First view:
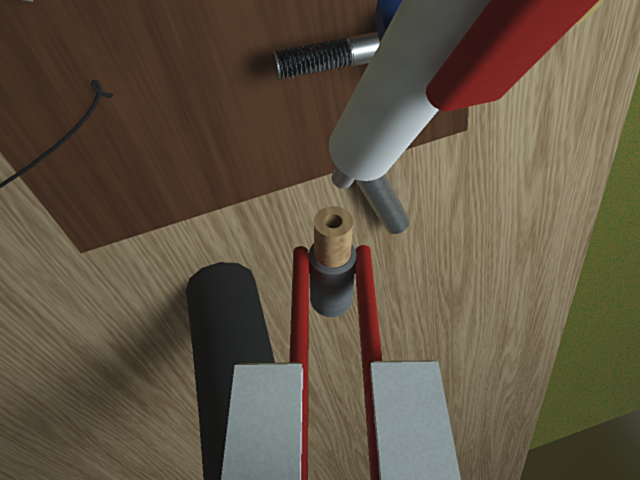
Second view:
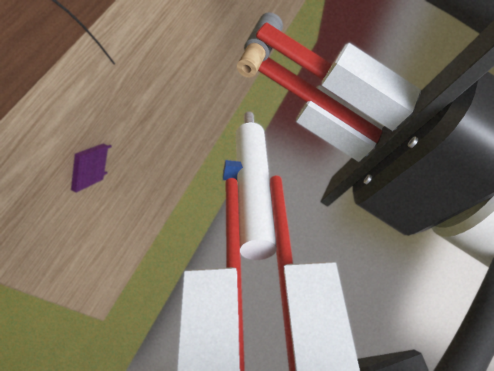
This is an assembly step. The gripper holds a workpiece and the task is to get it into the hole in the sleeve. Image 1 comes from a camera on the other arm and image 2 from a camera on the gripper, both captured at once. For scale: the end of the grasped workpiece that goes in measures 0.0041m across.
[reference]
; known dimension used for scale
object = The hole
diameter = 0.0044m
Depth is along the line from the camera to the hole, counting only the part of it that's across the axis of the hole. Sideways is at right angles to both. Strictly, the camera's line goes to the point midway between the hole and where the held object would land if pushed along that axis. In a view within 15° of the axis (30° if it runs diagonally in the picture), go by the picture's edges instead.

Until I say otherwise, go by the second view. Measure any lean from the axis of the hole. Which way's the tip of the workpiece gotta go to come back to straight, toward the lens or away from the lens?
Toward
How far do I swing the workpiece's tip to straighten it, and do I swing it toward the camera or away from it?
15°, toward the camera
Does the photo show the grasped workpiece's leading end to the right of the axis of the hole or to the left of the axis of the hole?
right
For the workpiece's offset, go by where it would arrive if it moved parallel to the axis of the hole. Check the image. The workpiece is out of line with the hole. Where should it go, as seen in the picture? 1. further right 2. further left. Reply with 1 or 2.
2
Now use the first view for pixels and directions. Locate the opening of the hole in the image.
[333, 221]
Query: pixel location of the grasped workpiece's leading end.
[341, 179]
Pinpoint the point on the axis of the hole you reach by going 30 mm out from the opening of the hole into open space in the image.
[336, 123]
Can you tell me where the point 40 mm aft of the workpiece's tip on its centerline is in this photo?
[436, 38]
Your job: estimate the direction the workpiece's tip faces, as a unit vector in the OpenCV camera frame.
[-0.24, 0.31, 0.92]
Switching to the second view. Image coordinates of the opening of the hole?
[246, 68]
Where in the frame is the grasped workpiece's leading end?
[248, 115]
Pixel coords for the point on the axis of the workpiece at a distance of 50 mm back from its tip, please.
[255, 208]
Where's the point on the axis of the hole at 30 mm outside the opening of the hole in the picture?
[222, 113]
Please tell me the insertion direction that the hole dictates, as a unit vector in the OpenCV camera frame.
[0.33, -0.77, 0.54]
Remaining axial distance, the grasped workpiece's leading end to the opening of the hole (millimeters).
25 mm
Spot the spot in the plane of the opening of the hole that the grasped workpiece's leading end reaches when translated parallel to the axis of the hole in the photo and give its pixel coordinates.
[266, 77]
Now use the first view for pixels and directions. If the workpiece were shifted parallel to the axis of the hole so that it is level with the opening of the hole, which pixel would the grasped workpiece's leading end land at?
[338, 255]
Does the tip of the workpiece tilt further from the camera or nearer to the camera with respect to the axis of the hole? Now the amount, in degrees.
further, 18 degrees
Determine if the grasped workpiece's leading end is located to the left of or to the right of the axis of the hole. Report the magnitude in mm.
right, 1 mm
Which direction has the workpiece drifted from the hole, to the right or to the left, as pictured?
It has drifted to the right.
